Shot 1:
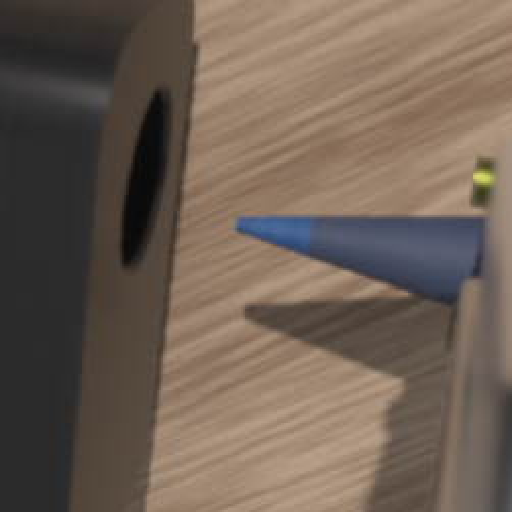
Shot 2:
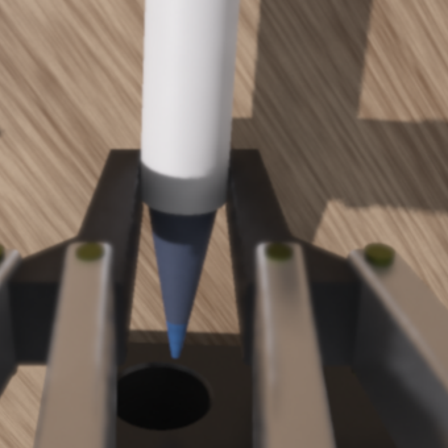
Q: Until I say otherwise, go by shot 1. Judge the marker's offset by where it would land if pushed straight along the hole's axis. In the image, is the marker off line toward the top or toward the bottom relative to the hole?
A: Toward the bottom
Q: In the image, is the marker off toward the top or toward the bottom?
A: Bottom
